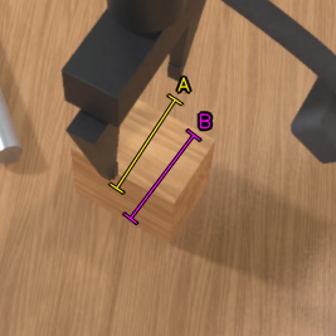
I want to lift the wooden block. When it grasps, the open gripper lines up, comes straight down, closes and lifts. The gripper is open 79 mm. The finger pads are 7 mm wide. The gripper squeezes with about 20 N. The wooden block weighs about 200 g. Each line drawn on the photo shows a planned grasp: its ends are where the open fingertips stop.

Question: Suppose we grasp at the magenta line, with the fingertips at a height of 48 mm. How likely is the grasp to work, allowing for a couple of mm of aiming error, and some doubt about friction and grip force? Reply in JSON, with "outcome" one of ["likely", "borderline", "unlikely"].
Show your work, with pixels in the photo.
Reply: Open fingertips: (130, 218) and (193, 135)
Way in: clear.
The fingers overlap it by 22 mm from their tips.
Width at the pads: 57 mm
Once gripped, the pads press on it head-on.
Weight: about 200 g
Center of mass: (142, 167), 19 mm horizontally from the middle of where it's gripped
The pads can hold that.
Answer: {"outcome": "likely"}
